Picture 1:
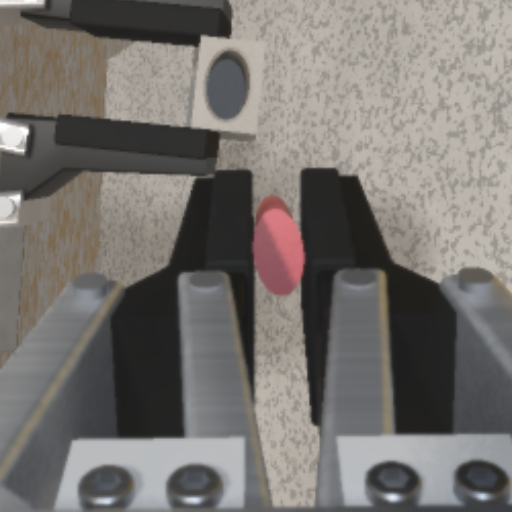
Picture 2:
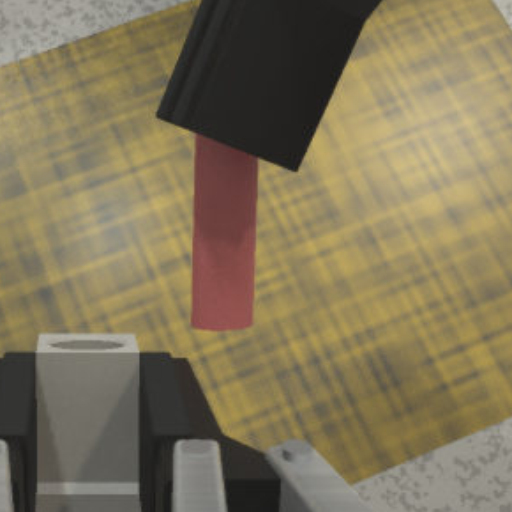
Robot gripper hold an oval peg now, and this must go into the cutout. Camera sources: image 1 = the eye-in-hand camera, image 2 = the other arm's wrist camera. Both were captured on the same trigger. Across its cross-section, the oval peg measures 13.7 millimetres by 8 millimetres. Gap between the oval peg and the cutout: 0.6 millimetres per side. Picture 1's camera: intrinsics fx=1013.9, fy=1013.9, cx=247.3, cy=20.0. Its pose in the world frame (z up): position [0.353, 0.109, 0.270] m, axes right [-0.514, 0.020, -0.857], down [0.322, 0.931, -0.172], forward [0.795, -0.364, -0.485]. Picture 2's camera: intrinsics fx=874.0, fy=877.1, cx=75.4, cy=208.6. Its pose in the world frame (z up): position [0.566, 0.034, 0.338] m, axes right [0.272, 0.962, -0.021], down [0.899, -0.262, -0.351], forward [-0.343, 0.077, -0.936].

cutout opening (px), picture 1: (228, 84)
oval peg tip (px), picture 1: (274, 228)
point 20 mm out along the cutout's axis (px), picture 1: (231, 78)
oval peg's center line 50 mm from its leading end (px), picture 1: (278, 251)
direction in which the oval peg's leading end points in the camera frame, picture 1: [0.01, 0.13, 0.99]
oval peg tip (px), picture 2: (221, 324)
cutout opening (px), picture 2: (87, 342)
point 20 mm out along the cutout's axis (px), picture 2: (87, 243)
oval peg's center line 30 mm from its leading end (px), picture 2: (226, 185)
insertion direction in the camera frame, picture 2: [0.00, 0.99, 0.12]
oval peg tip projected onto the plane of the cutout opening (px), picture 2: (221, 326)
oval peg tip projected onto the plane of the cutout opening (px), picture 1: (274, 227)

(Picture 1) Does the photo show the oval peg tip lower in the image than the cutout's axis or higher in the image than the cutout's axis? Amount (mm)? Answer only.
lower, 30.0 mm

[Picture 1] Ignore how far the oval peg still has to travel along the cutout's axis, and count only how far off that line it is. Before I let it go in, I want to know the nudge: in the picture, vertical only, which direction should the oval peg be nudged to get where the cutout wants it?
Up

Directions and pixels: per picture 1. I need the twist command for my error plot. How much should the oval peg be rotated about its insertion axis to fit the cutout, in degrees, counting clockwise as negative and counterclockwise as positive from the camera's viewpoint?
-12°

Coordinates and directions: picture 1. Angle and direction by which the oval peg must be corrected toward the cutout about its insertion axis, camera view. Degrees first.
12° clockwise

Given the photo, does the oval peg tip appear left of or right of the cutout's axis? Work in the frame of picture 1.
right

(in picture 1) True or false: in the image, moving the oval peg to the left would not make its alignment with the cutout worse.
True

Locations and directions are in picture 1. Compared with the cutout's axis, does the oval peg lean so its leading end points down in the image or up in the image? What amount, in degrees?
down, 1°

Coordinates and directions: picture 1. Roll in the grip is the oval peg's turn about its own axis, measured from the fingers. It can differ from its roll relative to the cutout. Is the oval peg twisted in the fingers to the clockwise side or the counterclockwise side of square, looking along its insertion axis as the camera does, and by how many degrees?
the counterclockwise side, 5 degrees

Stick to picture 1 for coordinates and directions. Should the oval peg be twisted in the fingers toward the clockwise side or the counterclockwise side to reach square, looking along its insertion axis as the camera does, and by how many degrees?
the clockwise side, 5 degrees

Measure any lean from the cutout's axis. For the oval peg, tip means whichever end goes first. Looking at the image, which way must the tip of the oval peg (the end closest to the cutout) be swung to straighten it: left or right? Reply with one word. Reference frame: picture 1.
left

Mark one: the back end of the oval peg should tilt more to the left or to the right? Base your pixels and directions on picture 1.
right
